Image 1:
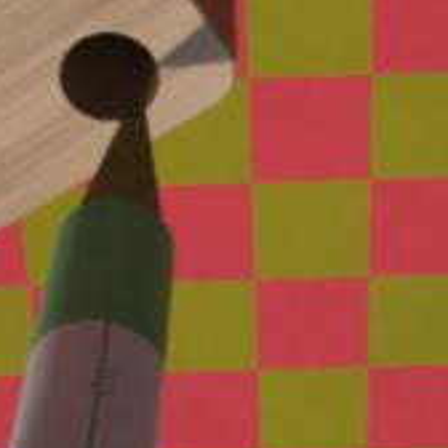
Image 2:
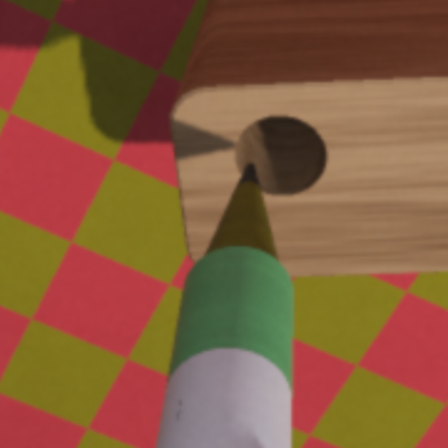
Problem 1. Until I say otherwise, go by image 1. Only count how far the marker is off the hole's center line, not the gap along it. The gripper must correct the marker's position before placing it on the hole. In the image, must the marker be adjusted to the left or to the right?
To the left
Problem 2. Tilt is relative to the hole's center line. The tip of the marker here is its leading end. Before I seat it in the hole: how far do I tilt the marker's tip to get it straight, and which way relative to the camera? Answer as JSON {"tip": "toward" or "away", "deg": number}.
{"tip": "away", "deg": 3}
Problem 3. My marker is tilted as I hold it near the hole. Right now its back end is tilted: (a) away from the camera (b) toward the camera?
a
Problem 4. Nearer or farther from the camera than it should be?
nearer
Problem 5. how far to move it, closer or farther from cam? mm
farther, 1 mm
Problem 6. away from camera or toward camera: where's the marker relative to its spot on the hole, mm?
toward camera, 1 mm
